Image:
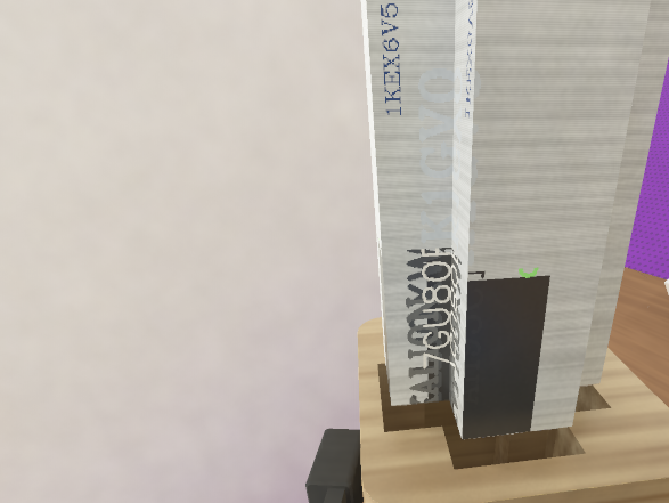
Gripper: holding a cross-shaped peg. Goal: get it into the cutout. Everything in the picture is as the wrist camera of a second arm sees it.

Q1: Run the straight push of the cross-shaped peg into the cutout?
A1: Yes. It's lined up and straight, so push it straight in.
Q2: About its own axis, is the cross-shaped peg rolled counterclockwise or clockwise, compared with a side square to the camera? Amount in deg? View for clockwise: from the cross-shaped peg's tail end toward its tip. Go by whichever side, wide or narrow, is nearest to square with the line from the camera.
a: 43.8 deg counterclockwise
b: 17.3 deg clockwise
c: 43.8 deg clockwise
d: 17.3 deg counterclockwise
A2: d
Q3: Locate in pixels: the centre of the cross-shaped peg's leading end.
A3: (485, 371)
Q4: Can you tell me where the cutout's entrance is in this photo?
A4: (485, 384)
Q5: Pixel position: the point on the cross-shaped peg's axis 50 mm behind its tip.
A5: (502, 88)
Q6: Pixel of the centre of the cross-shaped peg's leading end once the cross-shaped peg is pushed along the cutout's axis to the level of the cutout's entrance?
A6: (484, 384)
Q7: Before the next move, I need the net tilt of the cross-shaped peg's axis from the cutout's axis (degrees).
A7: 0.6 deg
